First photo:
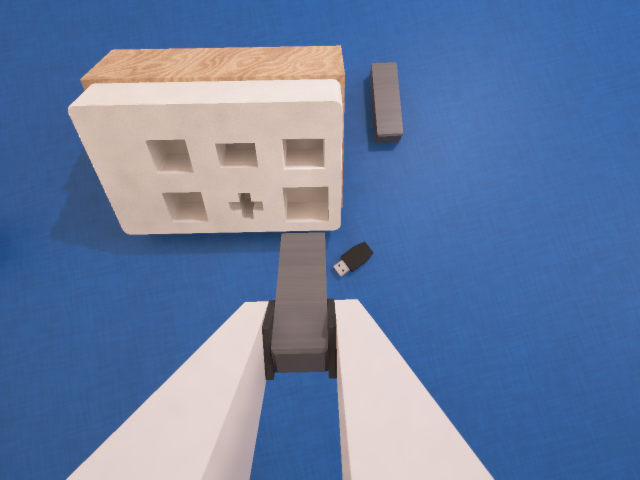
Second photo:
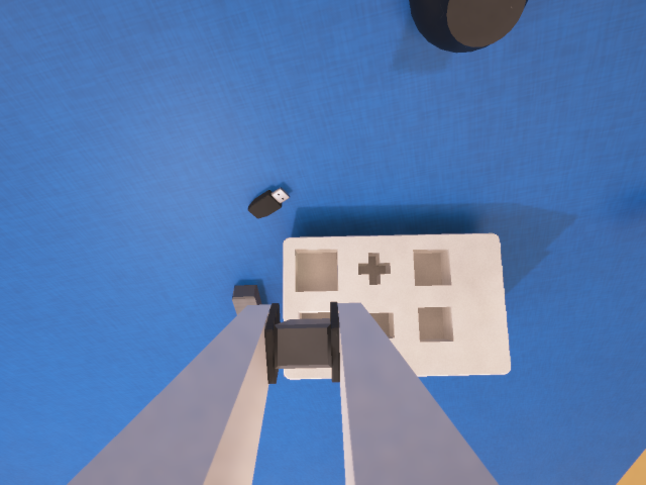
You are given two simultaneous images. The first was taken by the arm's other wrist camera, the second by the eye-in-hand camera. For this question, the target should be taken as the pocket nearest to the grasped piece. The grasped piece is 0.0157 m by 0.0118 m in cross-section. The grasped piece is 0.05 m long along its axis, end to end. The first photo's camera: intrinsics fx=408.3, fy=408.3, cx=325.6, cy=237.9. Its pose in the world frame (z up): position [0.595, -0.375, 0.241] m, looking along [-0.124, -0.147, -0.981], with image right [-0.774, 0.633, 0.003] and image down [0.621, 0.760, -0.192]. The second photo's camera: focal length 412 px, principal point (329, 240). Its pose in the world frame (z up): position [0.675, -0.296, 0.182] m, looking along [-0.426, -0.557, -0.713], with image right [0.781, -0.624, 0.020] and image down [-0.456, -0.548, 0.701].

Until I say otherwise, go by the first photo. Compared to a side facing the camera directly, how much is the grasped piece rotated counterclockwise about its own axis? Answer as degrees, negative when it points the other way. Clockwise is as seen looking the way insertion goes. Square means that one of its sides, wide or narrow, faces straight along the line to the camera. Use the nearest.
4
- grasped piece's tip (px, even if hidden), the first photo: (304, 243)
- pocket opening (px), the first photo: (303, 154)
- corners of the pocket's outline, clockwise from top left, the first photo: (282, 140), (323, 139), (324, 167), (284, 168)
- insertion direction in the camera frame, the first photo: [-0.02, -0.68, 0.74]
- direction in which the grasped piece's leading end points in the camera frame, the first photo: [-0.02, -0.67, 0.74]
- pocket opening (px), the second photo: (317, 327)
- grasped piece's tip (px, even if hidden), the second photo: (310, 334)
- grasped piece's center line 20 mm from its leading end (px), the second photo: (307, 338)
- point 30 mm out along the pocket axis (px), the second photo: (316, 330)
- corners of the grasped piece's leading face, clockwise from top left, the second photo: (292, 321), (327, 320), (327, 346), (292, 347)
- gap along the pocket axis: 62.1 mm
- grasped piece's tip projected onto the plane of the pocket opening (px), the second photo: (314, 326)
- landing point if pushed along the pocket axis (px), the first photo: (306, 154)
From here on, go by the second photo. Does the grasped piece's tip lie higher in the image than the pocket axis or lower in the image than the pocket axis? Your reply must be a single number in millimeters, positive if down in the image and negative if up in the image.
-0.2
